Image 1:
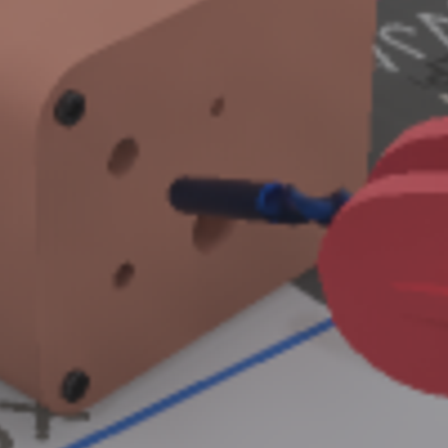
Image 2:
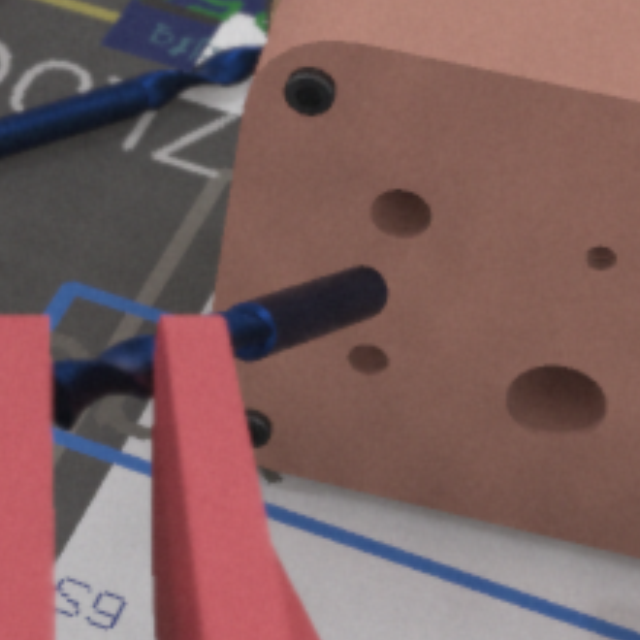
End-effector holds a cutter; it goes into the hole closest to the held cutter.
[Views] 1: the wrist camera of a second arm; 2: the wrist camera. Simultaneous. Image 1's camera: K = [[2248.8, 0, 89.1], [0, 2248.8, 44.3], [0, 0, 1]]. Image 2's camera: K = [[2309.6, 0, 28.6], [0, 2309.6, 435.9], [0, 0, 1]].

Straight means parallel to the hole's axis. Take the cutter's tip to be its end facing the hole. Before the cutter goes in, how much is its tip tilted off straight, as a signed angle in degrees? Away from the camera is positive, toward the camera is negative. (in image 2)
+28°
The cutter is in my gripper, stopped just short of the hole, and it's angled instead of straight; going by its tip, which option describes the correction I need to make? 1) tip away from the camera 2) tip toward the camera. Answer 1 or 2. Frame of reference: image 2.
2
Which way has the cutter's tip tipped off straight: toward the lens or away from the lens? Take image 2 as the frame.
Away from the lens, by 28°.
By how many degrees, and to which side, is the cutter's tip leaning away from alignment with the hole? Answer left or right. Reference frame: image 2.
18 degrees, right
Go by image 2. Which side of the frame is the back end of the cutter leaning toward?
Left
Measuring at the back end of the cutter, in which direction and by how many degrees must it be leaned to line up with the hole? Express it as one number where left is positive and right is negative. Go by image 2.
-18°
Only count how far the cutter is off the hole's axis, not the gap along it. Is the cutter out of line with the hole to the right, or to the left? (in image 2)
left
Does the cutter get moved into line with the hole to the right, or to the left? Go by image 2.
right
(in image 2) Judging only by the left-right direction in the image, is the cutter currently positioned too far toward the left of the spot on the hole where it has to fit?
Yes
